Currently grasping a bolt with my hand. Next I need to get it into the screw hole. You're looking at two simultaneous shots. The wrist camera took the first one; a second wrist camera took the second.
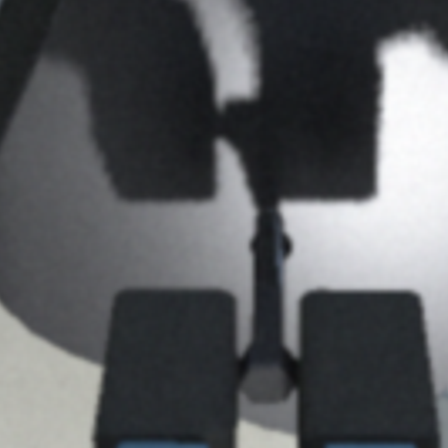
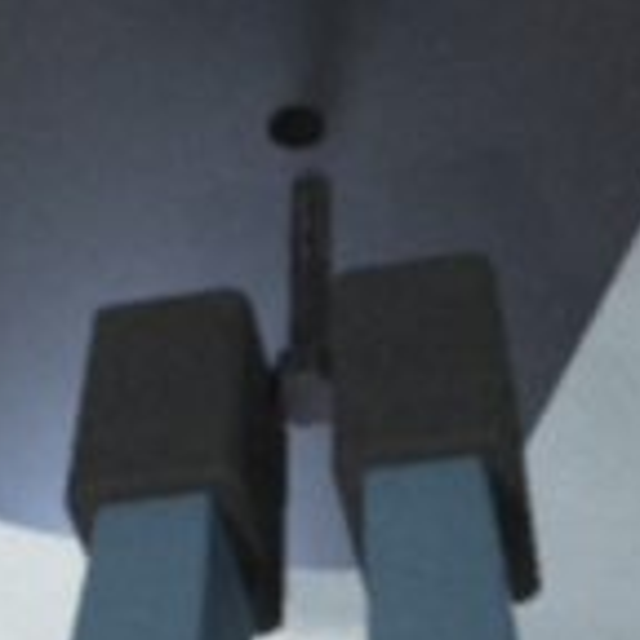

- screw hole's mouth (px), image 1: x=271, y=246
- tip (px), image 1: x=269, y=219
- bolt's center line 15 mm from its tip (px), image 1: x=268, y=321
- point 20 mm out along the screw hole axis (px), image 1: x=270, y=368
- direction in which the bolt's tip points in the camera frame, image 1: [0.01, -0.57, 0.82]
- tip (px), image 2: x=311, y=184
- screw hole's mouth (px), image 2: x=296, y=127
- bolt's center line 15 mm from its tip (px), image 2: x=309, y=318
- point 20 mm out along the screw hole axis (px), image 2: x=299, y=328
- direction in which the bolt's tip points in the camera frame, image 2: [0.01, -0.57, 0.82]
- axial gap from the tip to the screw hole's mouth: 1.8 mm
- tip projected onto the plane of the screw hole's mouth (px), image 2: x=310, y=168
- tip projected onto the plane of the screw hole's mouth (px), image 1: x=269, y=210
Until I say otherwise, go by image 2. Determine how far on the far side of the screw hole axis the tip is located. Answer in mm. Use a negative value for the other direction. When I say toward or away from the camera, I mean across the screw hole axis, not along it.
4.1
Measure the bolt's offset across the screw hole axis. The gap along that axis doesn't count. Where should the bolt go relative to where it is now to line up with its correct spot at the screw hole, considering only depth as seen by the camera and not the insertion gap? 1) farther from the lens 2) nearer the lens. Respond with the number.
2
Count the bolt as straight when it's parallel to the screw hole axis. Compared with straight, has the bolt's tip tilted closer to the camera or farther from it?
Farther from the camera.
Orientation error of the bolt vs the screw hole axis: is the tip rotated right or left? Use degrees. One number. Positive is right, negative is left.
1.1
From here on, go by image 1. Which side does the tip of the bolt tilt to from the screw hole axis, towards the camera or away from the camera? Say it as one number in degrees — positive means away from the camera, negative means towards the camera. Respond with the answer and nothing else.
-5.8
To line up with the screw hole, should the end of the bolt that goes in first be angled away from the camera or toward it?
away
